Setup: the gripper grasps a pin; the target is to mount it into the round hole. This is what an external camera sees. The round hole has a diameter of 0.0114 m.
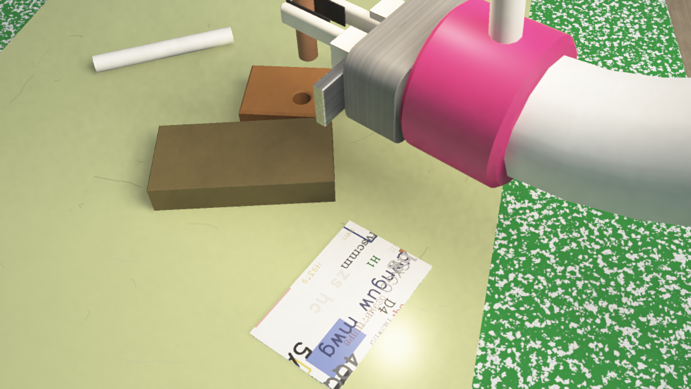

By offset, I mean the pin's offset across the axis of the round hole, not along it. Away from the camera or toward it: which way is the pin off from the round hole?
toward
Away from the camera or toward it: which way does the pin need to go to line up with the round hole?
away
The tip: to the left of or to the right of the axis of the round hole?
Right
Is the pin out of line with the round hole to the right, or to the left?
right
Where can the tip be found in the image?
[308, 56]
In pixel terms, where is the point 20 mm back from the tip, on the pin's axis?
[305, 27]
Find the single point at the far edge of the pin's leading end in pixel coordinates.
[307, 50]
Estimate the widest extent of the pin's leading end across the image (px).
17
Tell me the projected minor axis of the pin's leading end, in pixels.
11
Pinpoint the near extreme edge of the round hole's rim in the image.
[302, 103]
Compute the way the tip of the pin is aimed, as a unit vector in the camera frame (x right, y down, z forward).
[0.04, 0.63, 0.78]
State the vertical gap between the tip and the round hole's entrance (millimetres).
43.7
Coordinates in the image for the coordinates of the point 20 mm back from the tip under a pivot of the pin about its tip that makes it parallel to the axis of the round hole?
[305, 26]
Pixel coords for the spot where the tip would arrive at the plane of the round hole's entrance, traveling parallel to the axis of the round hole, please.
[313, 112]
